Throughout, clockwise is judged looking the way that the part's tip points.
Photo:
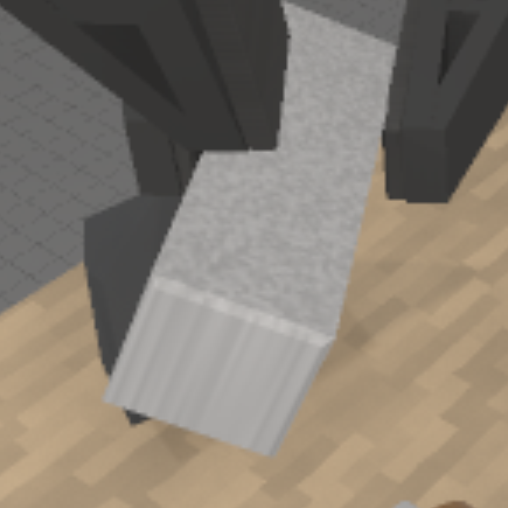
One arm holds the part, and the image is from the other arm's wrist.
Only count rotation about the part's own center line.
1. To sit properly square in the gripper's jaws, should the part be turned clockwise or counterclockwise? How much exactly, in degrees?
Clockwise, 24°

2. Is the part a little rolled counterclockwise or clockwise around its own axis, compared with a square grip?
Counterclockwise
